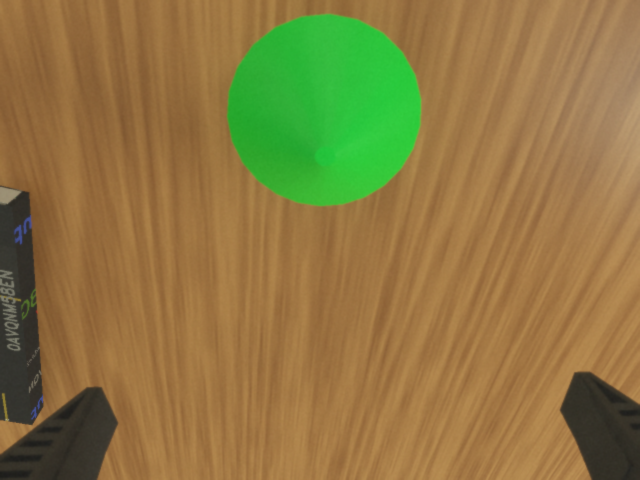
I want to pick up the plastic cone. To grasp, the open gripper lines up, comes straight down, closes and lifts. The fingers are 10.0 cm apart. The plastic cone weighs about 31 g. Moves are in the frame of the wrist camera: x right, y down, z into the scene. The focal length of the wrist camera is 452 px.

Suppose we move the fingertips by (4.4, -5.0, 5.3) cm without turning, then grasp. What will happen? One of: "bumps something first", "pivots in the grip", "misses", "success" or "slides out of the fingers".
bumps something first
